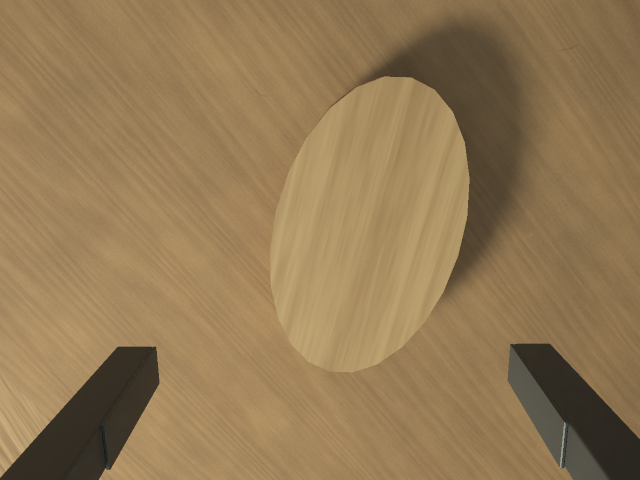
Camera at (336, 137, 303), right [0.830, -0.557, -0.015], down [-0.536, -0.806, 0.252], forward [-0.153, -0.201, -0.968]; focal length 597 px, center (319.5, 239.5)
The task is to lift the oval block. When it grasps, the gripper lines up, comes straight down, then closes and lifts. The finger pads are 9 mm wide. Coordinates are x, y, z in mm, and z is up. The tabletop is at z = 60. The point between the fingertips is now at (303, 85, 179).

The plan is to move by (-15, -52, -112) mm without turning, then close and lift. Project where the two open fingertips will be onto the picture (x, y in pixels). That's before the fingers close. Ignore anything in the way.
(277, 356) and (461, 355)

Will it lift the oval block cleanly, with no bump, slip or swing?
No
